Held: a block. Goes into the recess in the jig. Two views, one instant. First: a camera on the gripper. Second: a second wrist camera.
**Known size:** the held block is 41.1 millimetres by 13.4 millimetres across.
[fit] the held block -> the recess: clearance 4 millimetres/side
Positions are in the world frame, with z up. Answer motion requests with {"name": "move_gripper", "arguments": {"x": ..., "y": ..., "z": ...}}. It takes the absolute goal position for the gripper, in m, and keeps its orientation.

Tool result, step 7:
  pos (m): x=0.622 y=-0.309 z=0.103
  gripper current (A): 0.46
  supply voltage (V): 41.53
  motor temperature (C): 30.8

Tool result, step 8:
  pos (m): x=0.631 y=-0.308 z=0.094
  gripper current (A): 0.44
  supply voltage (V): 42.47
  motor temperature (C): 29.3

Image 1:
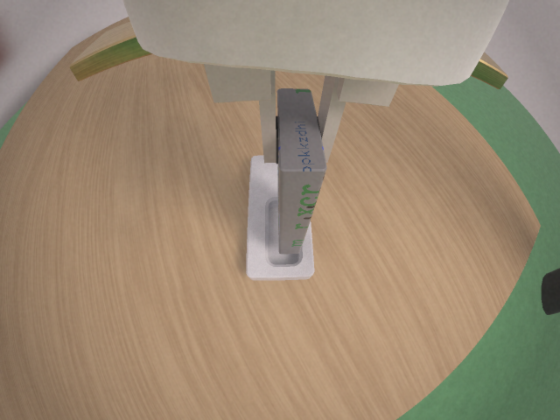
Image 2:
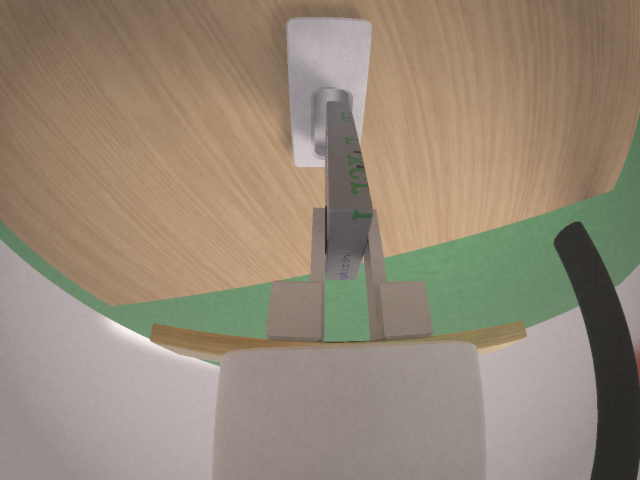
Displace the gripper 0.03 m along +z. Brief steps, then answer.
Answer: Now at x=0.631 y=-0.308 z=0.094
Move by x=0.000 y=0.000 z=0.030
x: 0.631 + 0.000 = 0.631
y: -0.308 + 0.000 = -0.308
z: 0.094 + 0.030 = 0.124
=> {"name": "move_gripper", "arguments": {"x": 0.631, "y": -0.308, "z": 0.124}}

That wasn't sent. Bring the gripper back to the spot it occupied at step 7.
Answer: {"name": "move_gripper", "arguments": {"x": 0.622, "y": -0.309, "z": 0.103}}
